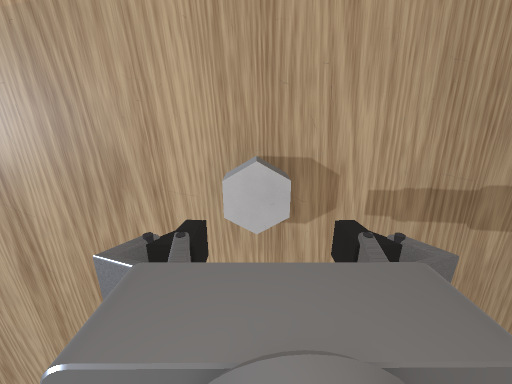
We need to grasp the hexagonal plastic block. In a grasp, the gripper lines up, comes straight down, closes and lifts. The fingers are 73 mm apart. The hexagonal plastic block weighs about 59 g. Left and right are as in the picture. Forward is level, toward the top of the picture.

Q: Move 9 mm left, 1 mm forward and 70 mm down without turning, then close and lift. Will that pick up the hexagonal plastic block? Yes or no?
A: Yes

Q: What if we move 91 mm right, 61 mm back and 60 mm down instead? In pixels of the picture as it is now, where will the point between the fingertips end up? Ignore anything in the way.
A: (363, 264)

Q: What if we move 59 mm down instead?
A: (265, 202)
